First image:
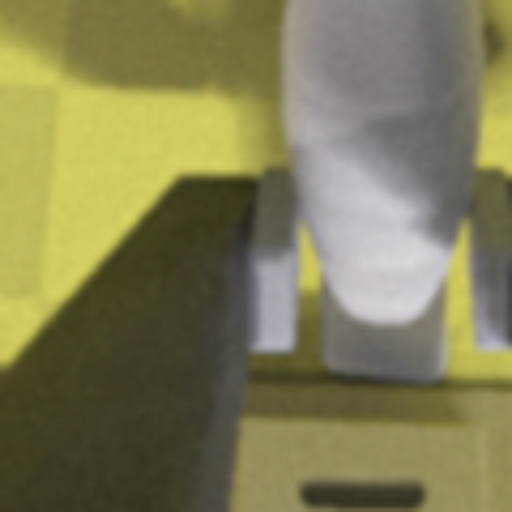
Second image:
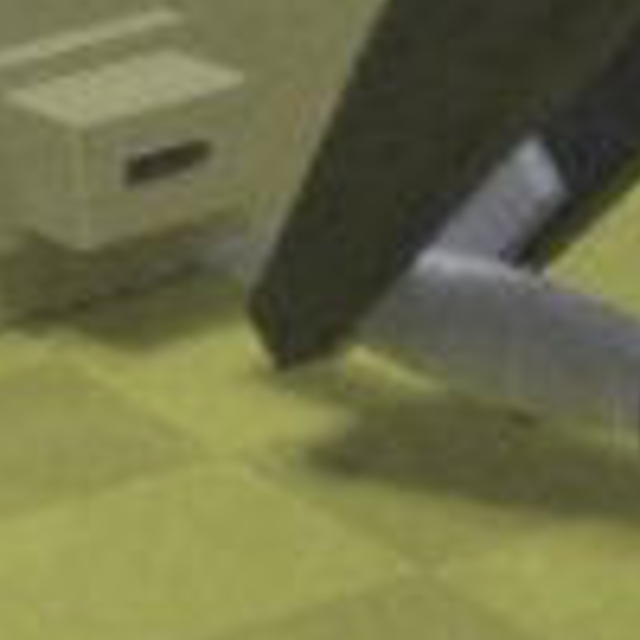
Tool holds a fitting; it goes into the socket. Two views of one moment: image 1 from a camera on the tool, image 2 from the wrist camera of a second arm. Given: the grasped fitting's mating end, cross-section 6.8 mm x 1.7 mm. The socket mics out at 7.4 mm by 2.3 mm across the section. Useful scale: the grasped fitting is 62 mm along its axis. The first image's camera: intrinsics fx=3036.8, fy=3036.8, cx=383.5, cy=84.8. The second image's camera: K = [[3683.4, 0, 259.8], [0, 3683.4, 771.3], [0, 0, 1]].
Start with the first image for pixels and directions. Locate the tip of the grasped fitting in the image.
(383, 364)

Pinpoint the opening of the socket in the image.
(362, 493)

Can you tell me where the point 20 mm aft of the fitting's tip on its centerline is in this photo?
(383, 195)

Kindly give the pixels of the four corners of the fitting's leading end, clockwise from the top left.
(326, 342), (445, 358), (441, 385), (321, 369)

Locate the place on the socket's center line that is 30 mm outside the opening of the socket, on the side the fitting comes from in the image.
(401, 257)

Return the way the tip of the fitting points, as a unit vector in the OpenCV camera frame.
[0.00, 0.50, 0.87]

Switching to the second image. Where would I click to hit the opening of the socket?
(168, 164)

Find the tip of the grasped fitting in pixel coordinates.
(232, 248)

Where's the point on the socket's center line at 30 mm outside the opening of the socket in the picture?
(408, 253)

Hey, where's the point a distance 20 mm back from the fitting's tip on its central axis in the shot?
(411, 306)

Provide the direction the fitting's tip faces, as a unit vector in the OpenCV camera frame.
[-0.59, -0.30, 0.75]

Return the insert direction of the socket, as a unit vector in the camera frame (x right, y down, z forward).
[-0.53, -0.32, 0.78]

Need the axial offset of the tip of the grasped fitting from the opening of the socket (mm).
9

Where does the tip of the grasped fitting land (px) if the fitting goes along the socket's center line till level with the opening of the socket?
(167, 222)

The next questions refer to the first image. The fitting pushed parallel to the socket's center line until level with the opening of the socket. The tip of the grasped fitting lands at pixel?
(373, 427)

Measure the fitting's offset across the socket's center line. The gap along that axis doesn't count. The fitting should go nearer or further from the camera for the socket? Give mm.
Nearer, 4 mm.

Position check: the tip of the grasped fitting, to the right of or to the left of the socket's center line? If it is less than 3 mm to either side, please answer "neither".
neither

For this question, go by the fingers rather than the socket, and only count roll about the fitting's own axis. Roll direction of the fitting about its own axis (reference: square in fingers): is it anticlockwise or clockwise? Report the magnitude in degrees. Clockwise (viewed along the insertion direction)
8.1° clockwise

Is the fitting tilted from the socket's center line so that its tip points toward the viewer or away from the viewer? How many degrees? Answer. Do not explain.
0.7° away

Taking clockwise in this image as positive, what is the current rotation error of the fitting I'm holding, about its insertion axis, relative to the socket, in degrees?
+8.1°

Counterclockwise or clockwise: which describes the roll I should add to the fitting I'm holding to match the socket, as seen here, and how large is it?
Counterclockwise, 8.1°.
